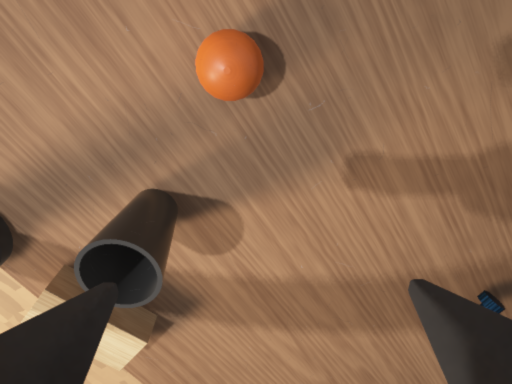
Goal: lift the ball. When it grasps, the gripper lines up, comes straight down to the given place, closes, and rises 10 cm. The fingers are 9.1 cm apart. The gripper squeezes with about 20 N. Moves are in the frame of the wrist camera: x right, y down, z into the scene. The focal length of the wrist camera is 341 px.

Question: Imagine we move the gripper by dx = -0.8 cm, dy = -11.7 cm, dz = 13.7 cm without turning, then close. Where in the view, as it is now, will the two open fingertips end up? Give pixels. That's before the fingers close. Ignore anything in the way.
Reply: (184, 70) and (311, 68)

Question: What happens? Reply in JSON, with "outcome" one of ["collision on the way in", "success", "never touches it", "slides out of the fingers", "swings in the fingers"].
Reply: {"outcome": "success"}

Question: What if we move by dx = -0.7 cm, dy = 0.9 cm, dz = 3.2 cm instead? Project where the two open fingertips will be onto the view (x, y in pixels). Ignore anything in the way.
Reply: (133, 287) and (357, 285)
